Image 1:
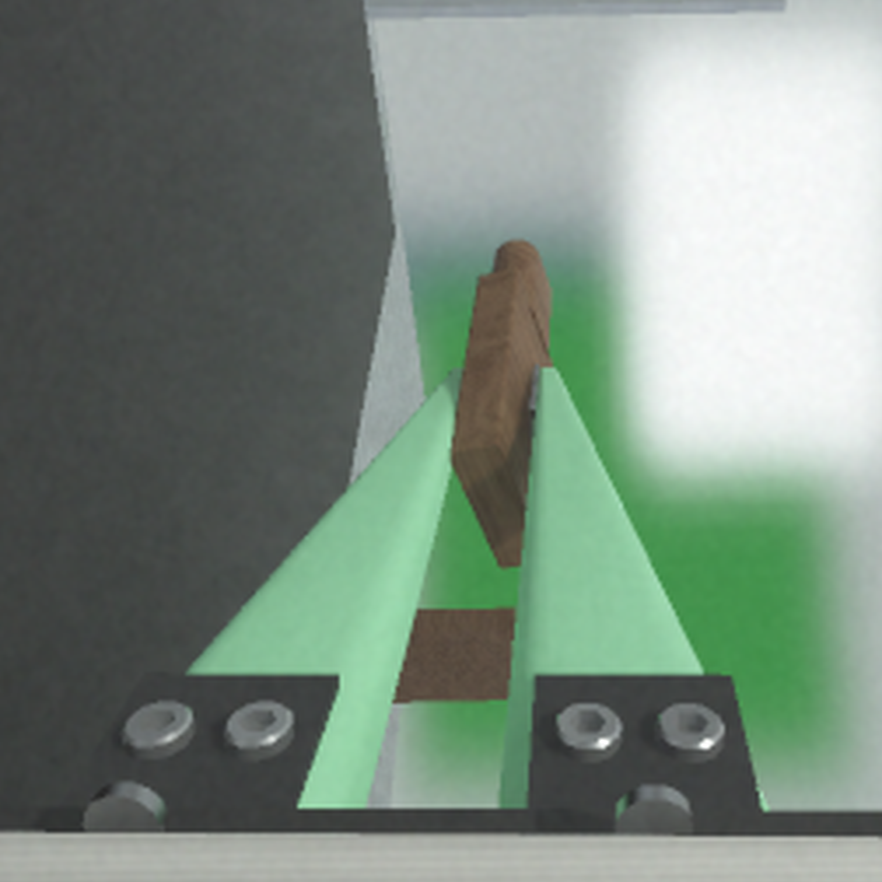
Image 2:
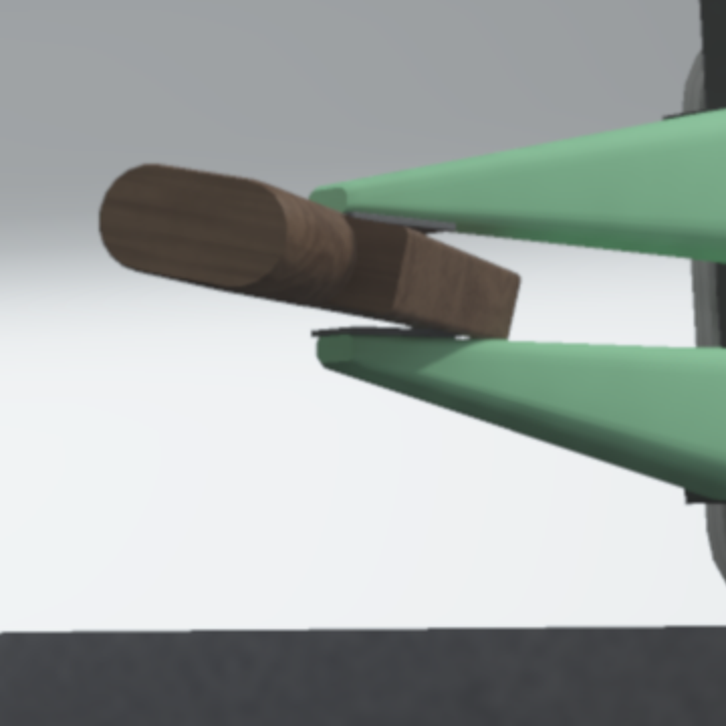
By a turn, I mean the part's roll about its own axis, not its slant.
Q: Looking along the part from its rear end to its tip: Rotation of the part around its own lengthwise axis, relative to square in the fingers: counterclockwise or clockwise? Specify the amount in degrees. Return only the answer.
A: 15° counterclockwise
